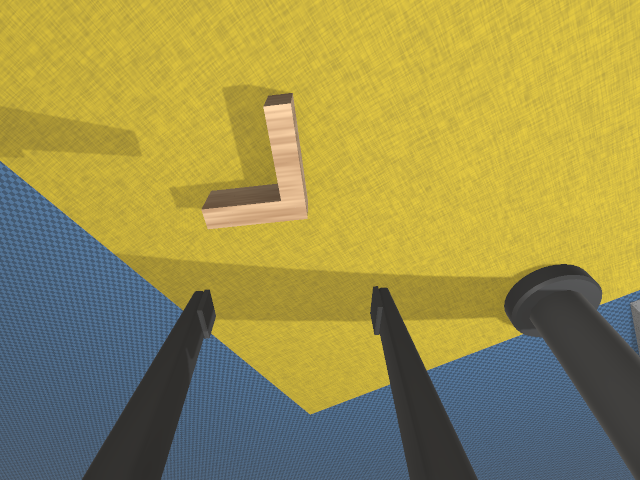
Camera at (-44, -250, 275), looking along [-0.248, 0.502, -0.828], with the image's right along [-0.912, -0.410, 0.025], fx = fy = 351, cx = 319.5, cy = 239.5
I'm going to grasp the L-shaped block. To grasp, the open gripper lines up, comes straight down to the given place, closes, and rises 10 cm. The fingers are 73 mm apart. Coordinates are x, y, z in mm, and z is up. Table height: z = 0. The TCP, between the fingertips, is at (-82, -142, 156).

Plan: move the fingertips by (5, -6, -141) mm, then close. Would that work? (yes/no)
yes

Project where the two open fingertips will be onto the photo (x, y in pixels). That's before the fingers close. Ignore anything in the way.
(249, 167) and (343, 166)
